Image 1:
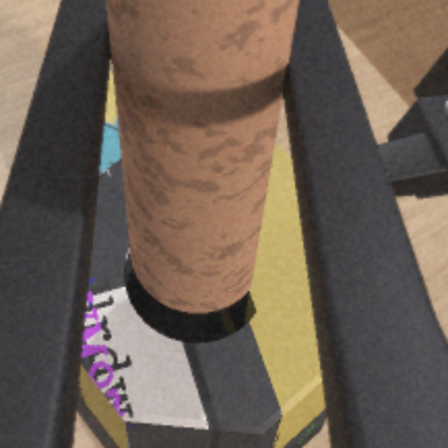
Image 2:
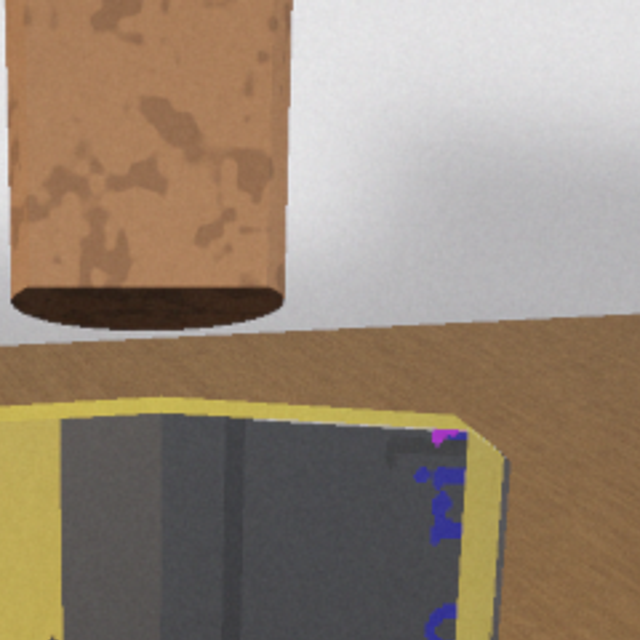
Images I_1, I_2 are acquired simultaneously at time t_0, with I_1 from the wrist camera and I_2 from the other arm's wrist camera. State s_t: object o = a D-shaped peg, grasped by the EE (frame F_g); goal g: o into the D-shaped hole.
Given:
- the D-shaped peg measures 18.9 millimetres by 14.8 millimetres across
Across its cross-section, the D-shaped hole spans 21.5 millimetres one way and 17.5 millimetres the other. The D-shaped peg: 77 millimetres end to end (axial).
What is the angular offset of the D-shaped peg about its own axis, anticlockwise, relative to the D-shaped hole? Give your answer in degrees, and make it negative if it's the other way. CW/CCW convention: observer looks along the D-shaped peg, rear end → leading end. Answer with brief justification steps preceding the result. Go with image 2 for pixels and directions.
Across its leading end, its midline runs from [12, 304] to [283, 304]
Matched to the D-shaped hole, that would run from [12, 304] to [283, 304]
So it's rolled about 0°
=> 0
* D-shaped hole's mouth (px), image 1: [195, 272]
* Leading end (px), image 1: [196, 248]
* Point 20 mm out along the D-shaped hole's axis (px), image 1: [197, 215]
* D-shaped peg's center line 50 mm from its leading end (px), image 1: [205, 51]
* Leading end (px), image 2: [147, 304]
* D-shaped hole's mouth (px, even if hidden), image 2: [150, 451]
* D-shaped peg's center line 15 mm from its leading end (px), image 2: [148, 55]
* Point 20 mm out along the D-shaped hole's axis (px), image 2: [151, 133]
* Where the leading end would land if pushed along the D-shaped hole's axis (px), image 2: [147, 451]
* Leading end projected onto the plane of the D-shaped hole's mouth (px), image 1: [195, 273]
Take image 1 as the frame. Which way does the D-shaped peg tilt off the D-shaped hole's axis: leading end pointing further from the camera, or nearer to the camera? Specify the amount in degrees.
0 deg
